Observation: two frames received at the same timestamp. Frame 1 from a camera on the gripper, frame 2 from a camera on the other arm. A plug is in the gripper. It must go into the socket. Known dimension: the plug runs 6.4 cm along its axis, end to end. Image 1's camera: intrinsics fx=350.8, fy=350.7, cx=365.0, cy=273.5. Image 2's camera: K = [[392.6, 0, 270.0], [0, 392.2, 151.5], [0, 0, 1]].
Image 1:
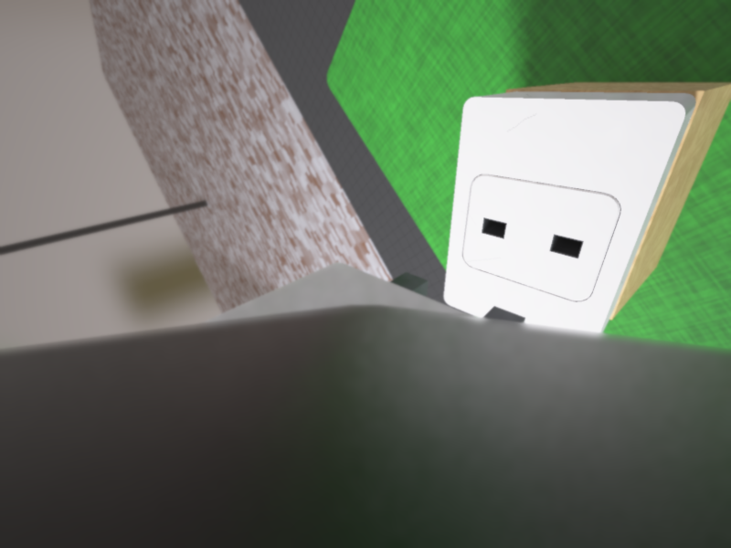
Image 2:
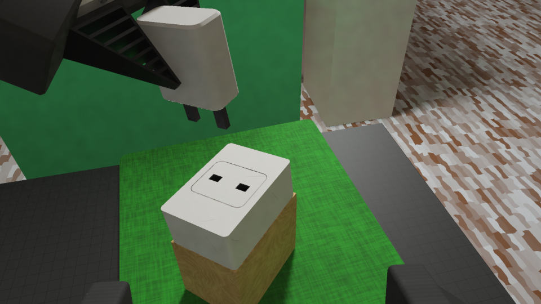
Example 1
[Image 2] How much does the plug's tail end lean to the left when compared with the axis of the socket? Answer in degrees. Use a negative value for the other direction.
2.2
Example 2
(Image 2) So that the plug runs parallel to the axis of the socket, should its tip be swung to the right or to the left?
left
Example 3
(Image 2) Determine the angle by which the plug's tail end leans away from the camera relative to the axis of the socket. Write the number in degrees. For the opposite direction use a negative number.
-1.4
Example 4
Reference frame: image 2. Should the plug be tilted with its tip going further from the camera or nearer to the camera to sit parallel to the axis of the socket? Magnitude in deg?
nearer, 1.4°
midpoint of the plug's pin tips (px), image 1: (459, 299)
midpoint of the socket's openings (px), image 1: (527, 236)
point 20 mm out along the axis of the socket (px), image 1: (500, 259)
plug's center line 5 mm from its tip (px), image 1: (447, 308)
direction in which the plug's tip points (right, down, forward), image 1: [0.67, -0.35, 0.66]
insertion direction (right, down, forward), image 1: [0.67, -0.38, 0.63]
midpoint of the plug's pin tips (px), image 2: (209, 123)
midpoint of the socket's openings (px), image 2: (228, 182)
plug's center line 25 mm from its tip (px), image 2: (197, 85)
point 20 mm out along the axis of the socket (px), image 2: (223, 158)
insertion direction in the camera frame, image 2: [0.12, 0.79, 0.60]
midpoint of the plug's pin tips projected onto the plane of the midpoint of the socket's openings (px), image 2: (224, 183)
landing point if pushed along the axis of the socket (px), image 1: (536, 232)
